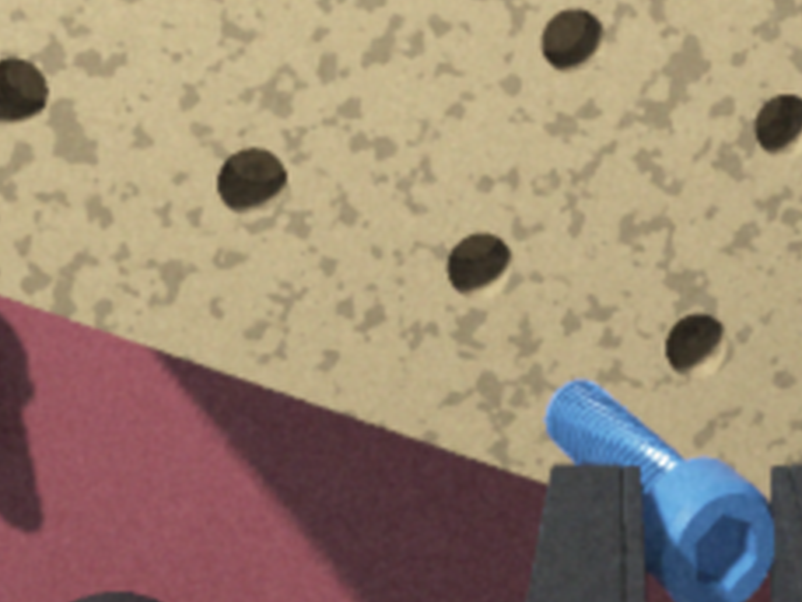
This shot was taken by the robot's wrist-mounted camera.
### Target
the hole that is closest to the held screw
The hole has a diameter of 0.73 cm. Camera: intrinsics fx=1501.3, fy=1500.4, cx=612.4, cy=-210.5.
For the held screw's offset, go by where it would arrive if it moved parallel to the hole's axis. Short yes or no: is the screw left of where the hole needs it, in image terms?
No

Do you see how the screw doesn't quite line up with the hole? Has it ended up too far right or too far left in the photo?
It's ended up too far right.

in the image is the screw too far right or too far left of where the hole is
too far right

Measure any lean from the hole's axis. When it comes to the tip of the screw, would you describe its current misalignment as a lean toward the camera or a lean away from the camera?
Toward

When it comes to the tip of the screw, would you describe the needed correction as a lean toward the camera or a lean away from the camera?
Away

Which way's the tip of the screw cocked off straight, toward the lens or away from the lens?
Toward

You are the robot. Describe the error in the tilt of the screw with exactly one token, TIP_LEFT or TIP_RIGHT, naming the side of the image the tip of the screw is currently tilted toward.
TIP_LEFT

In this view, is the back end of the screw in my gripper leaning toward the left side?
No

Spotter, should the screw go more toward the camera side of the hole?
Yes
